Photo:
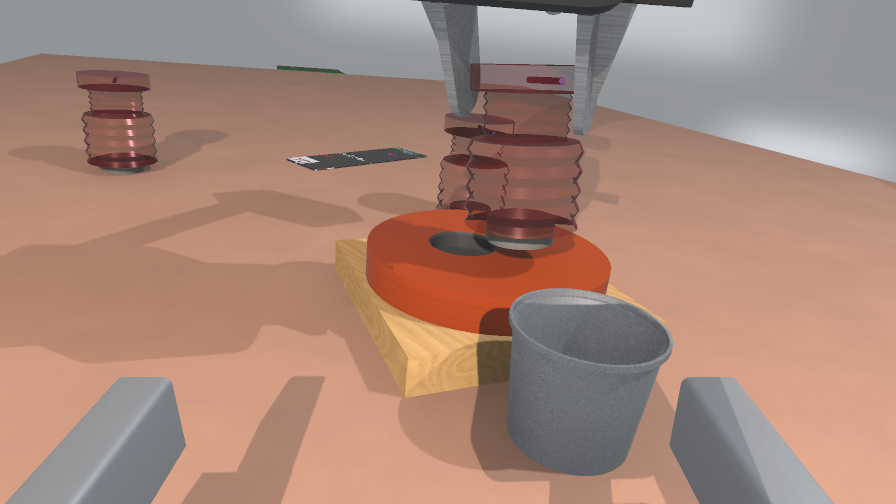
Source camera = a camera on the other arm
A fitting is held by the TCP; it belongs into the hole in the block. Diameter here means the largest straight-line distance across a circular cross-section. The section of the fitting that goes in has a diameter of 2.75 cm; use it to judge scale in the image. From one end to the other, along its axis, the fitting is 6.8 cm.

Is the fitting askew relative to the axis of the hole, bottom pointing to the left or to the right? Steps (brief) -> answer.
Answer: Bottom at [519, 240]
50 mm back along its center line: [526, 114]
If it were straight, that would be at [537, 116]
The difference has a component of 10.8 px to the left
At about 2.66 px/mm, that's 10.8 / 2.66 = 4.1 mm
Its tail end leans asin(4.1 / 50) = 5° that way, so its bottom points to the right
=> right
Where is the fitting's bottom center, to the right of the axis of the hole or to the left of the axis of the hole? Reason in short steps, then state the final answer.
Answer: Bottom at [519, 240], hole at [463, 243]
Gap along the axis ≈ 9.9 mm
Pushed straight in, it lands at [516, 262]
Its miss has a component of 54.9 px to the right
Scale that way ≈ 2.34 px/mm
Offset = 54.9 / 2.34 = 23.5 mm
=> right
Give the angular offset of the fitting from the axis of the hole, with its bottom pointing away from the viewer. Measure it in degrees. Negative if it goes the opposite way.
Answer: -3
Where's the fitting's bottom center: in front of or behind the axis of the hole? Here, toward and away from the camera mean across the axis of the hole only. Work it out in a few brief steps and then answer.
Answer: Bottom at [519, 240], hole at [463, 243]
Gap along the axis ≈ 9.9 mm
Pushed straight in, it lands at [516, 262]
Its miss has a component of 12.7 px toward the viewer
Scale that way ≈ 0.83 px/mm
Offset = 12.7 / 0.83 = 15.3 mm
=> in front
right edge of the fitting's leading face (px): [551, 241]
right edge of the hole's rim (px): [495, 247]
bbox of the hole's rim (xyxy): [431, 232, 495, 255]
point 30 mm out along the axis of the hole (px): [470, 176]
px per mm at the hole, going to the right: 2.3
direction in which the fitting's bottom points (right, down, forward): [-0.02, 0.95, 0.31]
